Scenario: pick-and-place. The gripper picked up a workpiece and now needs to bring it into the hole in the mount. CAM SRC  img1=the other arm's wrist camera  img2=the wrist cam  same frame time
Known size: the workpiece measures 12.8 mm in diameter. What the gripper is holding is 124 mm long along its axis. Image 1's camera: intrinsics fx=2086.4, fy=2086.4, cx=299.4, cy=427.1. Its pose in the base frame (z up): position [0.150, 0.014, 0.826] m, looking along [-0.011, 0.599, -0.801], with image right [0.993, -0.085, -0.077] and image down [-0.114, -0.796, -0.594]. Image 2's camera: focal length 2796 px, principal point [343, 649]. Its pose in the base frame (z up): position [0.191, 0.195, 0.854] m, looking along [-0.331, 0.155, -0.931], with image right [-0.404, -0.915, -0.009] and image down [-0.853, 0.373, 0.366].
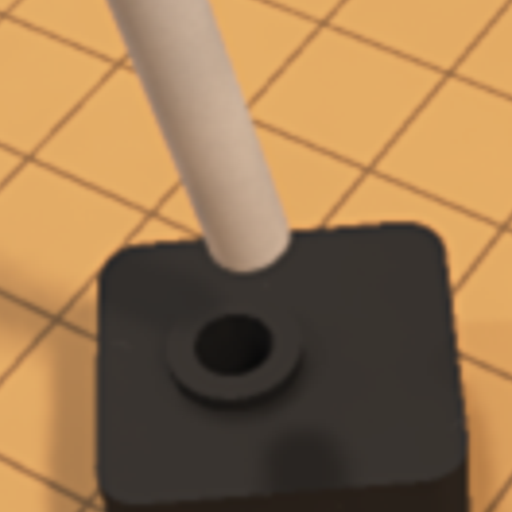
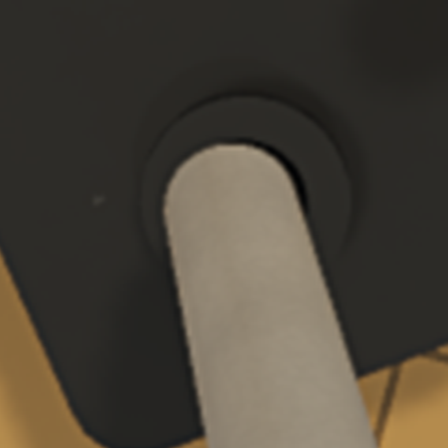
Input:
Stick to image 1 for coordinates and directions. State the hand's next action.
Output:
Tilt the workpiece's tail end 8° to the right and 4° further from the camera, pivoting on its tip. Shift the workpiece 5.0 mm to the left and 2.3 mm further from the camera. Then push it straight in.
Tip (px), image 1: [249, 237]
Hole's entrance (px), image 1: [234, 344]
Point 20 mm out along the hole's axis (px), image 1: [221, 265]
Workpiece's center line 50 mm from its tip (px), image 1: [164, 18]
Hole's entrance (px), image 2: [245, 202]
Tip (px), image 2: [230, 208]
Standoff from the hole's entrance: 28.2 mm
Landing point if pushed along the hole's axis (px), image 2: [243, 151]
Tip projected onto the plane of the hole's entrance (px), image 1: [265, 350]

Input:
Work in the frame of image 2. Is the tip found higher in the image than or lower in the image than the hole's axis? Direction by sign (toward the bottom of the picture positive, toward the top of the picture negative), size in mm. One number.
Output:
-5.5

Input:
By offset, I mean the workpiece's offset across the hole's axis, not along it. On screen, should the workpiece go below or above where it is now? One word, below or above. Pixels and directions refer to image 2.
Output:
below
